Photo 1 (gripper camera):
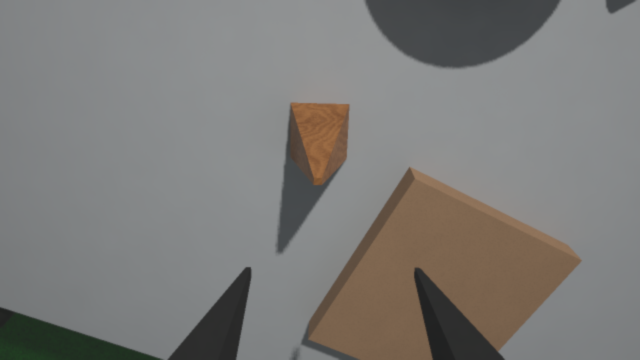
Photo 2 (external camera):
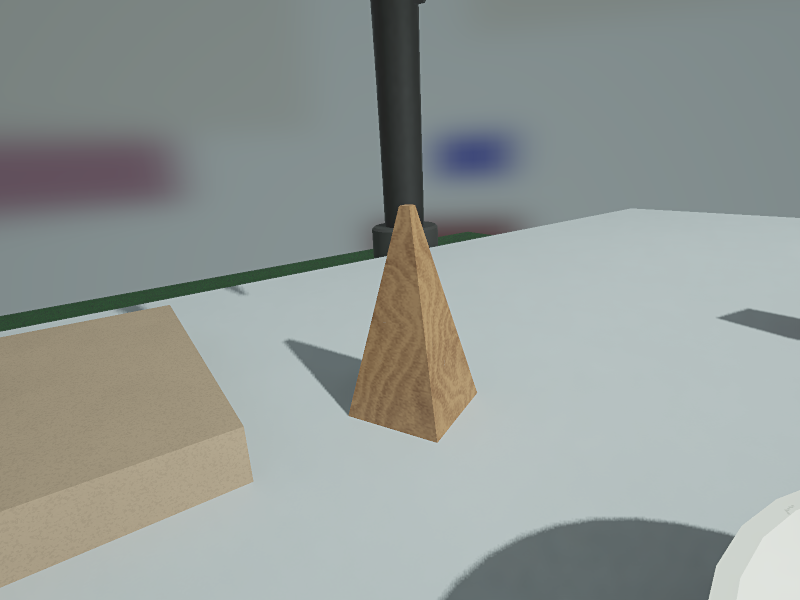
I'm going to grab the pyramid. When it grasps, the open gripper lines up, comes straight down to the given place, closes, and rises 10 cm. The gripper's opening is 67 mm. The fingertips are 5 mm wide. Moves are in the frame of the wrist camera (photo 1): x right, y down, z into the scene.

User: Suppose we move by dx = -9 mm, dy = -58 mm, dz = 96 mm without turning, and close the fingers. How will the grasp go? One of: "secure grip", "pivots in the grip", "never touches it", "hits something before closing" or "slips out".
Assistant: secure grip
